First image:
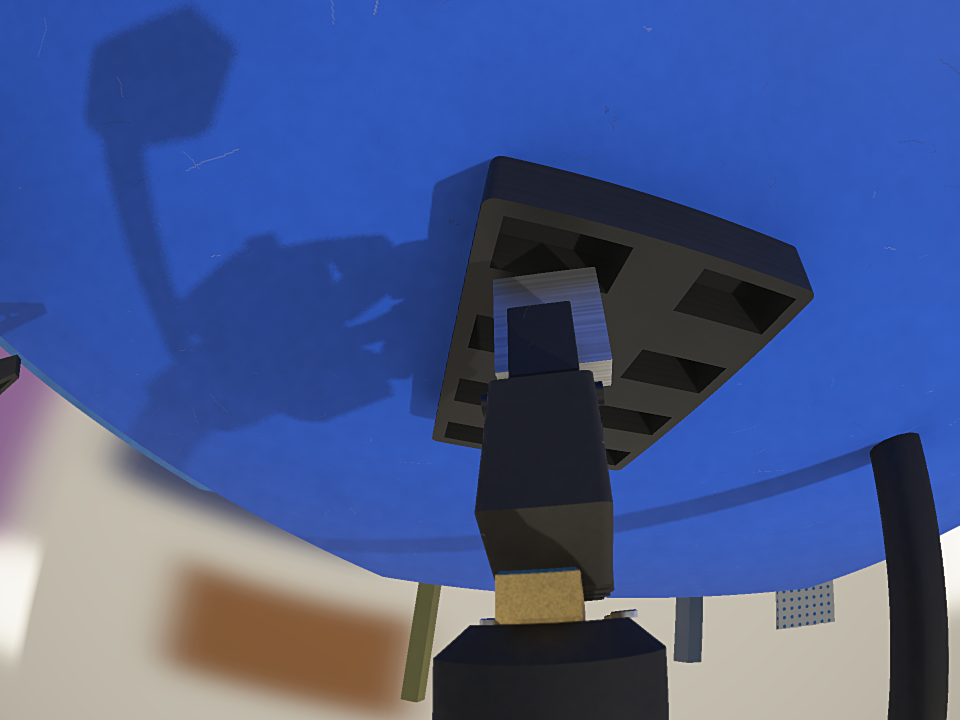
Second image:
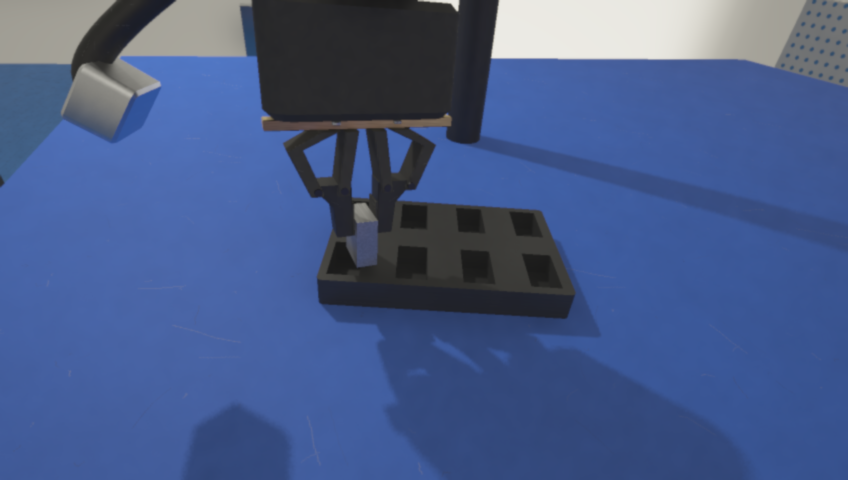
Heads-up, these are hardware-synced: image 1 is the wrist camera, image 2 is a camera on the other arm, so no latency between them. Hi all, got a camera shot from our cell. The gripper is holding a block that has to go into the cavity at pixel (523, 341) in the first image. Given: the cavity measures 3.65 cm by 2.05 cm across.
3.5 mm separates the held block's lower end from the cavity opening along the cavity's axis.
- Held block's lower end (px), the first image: (546, 287)
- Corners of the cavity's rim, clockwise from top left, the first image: (476, 314), (582, 336), (563, 366), (467, 347)
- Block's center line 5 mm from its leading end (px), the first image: (547, 300)
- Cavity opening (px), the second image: (412, 261)
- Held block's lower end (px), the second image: (361, 255)
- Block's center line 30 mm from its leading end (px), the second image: (361, 213)
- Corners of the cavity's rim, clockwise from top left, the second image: (398, 245), (427, 247), (427, 280), (395, 278)
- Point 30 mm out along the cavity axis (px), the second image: (415, 223)
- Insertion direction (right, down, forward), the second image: [-0.07, 0.83, 0.55]
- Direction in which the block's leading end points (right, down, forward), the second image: [-0.06, 0.89, 0.45]
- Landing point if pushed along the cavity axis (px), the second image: (361, 259)
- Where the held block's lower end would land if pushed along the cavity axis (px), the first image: (546, 278)
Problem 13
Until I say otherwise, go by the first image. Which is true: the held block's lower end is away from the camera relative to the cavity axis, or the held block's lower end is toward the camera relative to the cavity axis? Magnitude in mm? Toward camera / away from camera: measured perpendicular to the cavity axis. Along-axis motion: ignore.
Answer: Toward, 33.2 mm
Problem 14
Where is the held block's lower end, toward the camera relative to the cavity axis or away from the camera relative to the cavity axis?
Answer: Toward
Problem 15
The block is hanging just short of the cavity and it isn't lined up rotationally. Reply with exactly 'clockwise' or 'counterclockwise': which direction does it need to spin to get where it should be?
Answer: clockwise
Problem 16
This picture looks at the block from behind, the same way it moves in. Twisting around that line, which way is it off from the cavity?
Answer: Counterclockwise.
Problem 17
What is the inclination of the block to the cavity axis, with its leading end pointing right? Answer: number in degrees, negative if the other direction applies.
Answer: -7
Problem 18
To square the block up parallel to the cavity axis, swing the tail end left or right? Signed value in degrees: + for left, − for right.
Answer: 7
